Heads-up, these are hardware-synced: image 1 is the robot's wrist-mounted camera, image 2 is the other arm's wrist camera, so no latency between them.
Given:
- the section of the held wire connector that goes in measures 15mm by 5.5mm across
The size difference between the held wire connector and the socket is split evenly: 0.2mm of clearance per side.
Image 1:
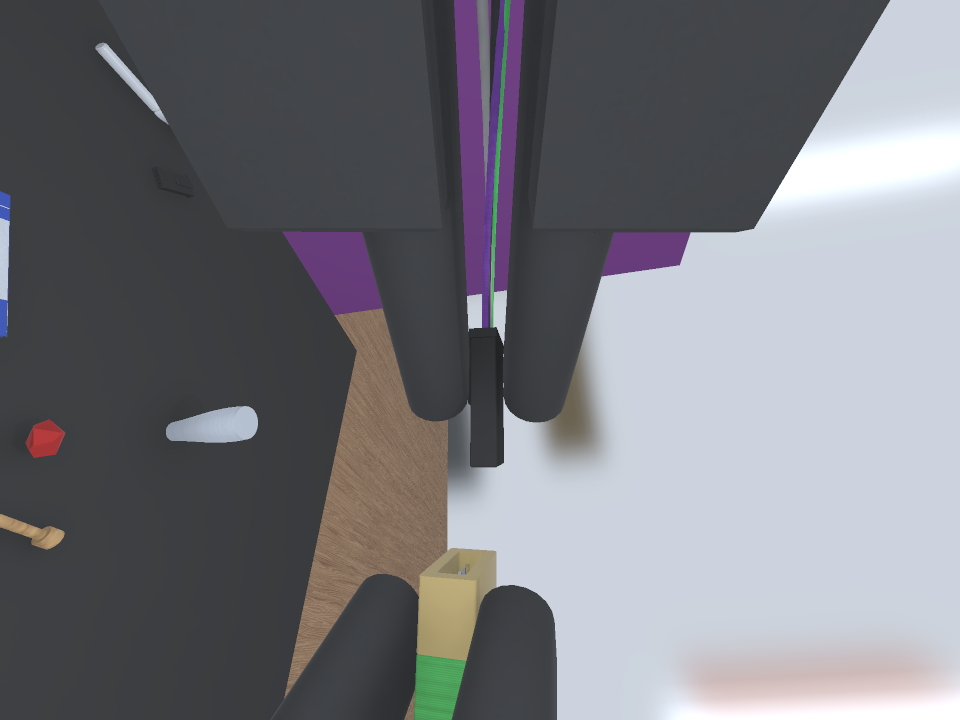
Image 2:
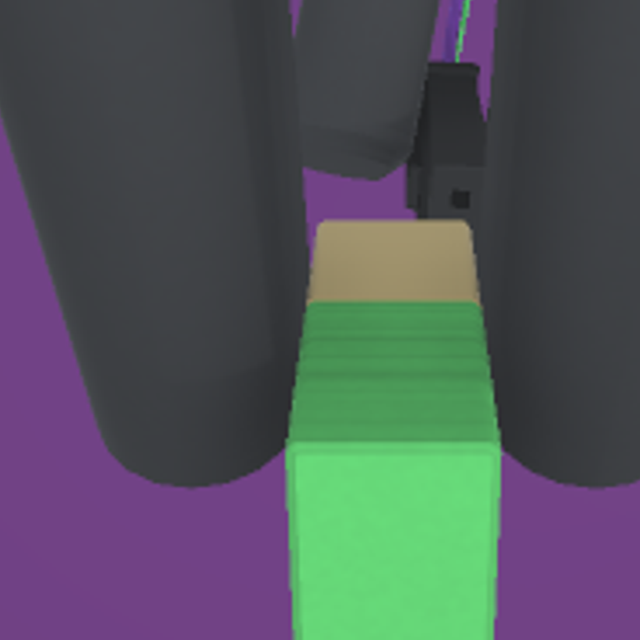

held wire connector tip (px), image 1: (488, 465)
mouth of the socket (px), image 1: (462, 561)
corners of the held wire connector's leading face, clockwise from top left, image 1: (469, 467), (481, 463), (504, 463), (496, 467)
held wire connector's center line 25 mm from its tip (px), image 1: (488, 353)
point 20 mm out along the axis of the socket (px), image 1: (463, 462)
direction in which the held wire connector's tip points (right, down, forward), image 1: [0.00, 0.98, -0.22]
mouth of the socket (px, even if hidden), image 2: (393, 347)
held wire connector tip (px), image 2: (456, 246)
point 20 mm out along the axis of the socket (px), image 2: (393, 241)
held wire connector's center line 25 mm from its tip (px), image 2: (445, 147)
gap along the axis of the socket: 19.5 mm
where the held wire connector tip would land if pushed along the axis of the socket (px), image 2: (467, 350)
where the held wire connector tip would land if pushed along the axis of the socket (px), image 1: (488, 563)
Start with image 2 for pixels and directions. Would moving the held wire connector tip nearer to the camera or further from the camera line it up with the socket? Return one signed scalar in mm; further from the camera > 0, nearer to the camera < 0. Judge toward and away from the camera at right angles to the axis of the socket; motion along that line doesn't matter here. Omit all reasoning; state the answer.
-0.5
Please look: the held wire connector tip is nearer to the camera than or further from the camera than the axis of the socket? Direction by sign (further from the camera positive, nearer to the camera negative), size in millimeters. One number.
0.5
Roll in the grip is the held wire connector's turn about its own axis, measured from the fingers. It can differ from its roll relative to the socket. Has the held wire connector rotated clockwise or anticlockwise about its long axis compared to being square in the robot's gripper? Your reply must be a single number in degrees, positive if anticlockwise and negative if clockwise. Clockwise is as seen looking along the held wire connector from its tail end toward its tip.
-8.5
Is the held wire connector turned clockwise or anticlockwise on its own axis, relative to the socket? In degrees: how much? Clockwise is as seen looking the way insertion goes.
anticlockwise, 3.6°
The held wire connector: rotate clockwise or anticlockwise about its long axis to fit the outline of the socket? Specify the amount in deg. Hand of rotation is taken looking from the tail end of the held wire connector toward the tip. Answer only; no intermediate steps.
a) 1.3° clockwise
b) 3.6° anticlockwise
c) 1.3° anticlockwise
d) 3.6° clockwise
d
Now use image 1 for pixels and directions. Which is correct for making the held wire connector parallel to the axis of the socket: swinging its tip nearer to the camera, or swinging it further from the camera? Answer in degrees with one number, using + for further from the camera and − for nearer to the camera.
-1.0
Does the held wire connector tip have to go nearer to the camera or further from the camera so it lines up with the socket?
further
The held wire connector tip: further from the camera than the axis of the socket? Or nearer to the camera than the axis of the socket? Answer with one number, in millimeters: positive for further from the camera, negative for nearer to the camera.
-1.1
